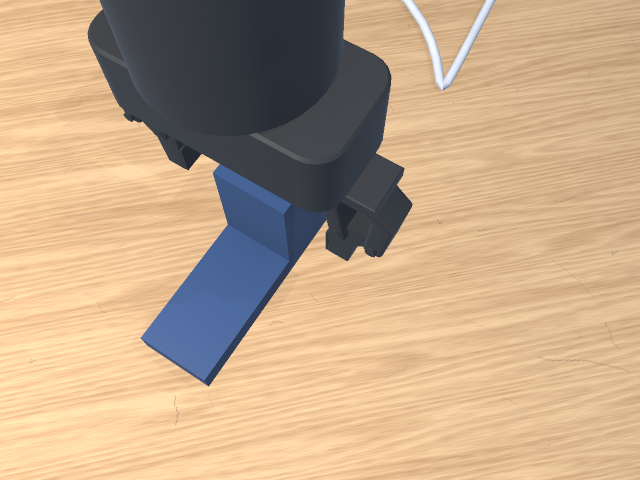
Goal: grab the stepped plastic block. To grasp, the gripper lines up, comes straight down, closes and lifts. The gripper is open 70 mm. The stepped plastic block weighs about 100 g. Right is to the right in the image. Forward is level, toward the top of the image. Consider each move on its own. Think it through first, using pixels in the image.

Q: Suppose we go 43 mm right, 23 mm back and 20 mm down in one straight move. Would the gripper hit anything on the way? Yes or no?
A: Path of the gripper's tip: [262, 199] to [362, 267]
Height above the table: 42 mm to 22 mm
After 21 mm, a finger hits the stepped plastic block at [227, 196].
Answer: Yes

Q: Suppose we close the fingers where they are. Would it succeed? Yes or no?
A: Open fingertips: [195, 161] and [332, 238]
Their height above the table: 42 mm
Way in: clear.
The fingers overlap it by 18 mm from their tips.
Width at the pads: 34 mm
Once gripped, the pads press on it head-on.
Weight: about 100 g
Center of mass: [265, 218], 0 mm horizontally from the middle of where it's gripped
The pads can hold that.
Answer: Yes

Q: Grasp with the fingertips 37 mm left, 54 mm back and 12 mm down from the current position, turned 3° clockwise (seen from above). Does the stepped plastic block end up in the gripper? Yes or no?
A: Open fingertips: [106, 284] and [237, 380]
Their height above the table: 30 mm
Way in: clear.
Between the pads: nothing. They close 18 mm short of it.
Answer: No

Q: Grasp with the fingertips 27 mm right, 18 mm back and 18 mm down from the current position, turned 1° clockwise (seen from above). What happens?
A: Open fingertips: [260, 214] and [395, 294]
Their height above the table: 25 mm
Way in: a finger hits the stepped plastic block at [244, 184].
Answer: A finger hits the stepped plastic block on the way in.

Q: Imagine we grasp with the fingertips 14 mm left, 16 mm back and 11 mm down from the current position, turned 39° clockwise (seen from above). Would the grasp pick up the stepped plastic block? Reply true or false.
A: Open fingertips: [209, 177] and [254, 318]
Their height above the table: 32 mm
Way in: clear.
The fingers overlap it by 29 mm from their tips.
They only catch its edge, so the first finger pushes it aside.
Answer: false
